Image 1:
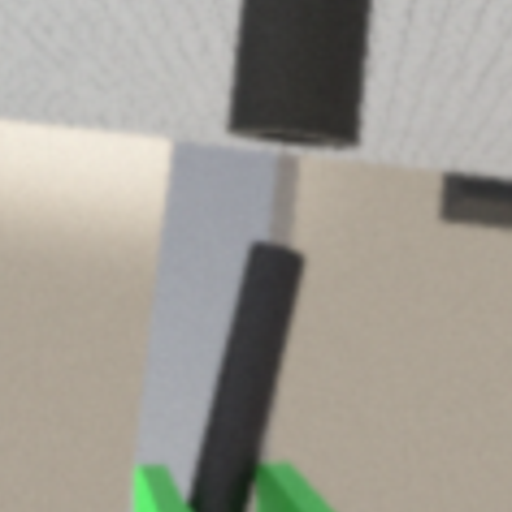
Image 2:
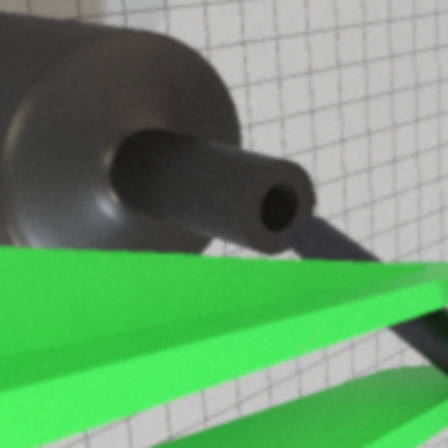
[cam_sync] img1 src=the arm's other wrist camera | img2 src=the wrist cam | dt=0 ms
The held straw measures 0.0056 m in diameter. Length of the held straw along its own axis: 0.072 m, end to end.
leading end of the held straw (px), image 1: [278, 252]
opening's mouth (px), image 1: [292, 139]
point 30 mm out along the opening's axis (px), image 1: [261, 439]
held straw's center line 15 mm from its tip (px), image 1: [242, 401]
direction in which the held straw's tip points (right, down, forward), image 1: [0.29, -0.88, 0.37]
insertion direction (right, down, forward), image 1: [0.14, -0.97, 0.18]
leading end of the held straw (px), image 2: [310, 236]
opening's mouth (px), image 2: [279, 207]
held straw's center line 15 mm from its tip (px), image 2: [375, 286]
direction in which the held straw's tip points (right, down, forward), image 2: [-0.61, -0.31, 0.73]
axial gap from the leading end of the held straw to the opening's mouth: 11.8 mm
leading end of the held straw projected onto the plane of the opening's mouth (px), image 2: [249, 218]
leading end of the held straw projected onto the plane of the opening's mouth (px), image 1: [290, 132]
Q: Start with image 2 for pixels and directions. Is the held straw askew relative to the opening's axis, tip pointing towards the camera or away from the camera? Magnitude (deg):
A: 9° away
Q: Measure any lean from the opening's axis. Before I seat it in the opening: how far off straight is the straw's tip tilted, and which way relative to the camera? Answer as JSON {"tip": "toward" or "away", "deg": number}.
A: {"tip": "away", "deg": 9}
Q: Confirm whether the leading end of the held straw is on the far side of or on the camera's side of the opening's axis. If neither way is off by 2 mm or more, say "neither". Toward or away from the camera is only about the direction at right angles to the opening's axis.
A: camera's side
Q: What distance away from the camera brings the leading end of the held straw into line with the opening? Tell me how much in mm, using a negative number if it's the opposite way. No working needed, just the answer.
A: +4.5
